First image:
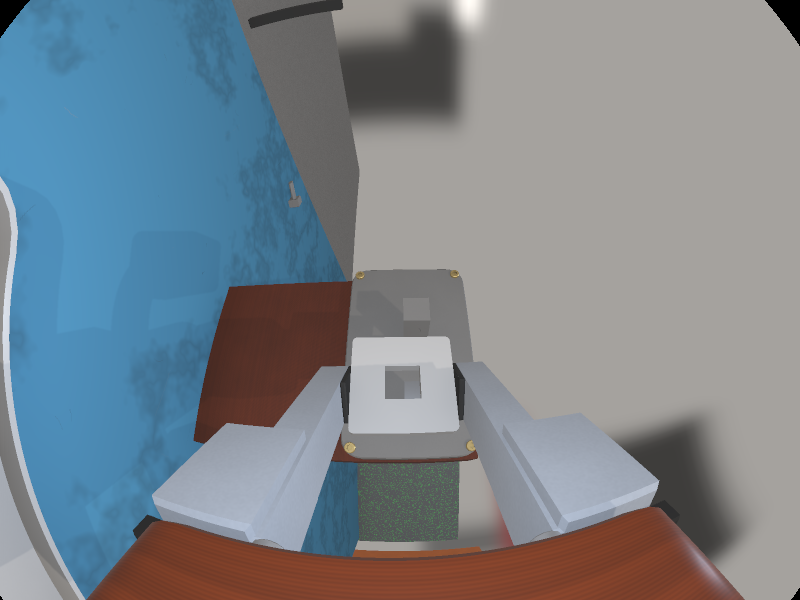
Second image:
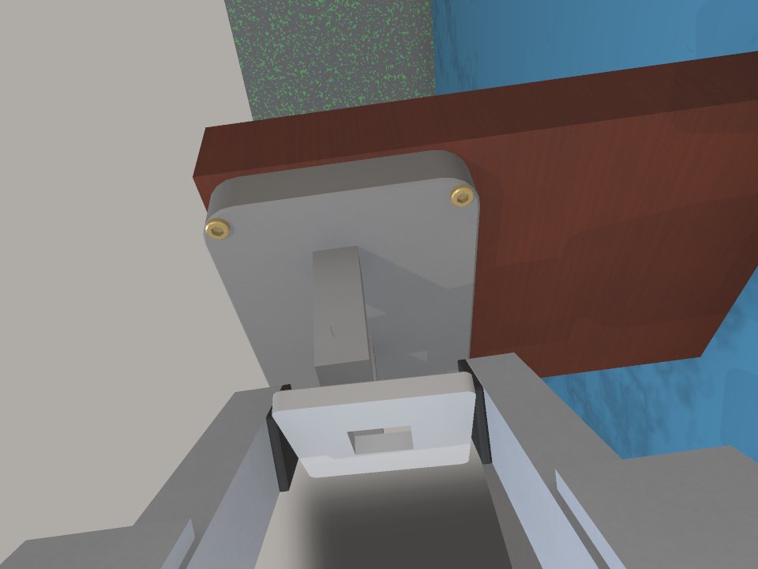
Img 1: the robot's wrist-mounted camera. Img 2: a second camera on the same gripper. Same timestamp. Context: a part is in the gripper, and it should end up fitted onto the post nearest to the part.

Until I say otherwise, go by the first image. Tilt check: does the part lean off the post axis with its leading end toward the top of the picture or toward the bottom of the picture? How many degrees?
5° down

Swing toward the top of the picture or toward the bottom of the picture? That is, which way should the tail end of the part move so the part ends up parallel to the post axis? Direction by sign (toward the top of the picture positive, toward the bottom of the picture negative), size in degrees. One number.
-5

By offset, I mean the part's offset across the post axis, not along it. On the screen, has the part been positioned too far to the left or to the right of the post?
It has been positioned too far to the left.

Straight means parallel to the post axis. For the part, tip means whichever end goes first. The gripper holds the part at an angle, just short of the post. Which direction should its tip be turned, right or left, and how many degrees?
Right, 2 degrees
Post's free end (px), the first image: (419, 395)
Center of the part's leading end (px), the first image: (402, 386)
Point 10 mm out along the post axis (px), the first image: (420, 388)
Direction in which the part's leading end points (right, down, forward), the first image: [-0.01, 0.57, 0.82]
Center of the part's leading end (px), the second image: (380, 421)
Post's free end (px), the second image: (345, 378)
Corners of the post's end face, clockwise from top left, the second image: (314, 366), (369, 359), (374, 389), (323, 395)
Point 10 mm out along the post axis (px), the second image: (347, 415)
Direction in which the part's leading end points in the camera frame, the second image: [-0.06, -0.78, 0.62]
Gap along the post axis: 12.4 mm
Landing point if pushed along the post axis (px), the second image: (375, 375)
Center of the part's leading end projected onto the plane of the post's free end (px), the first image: (402, 394)
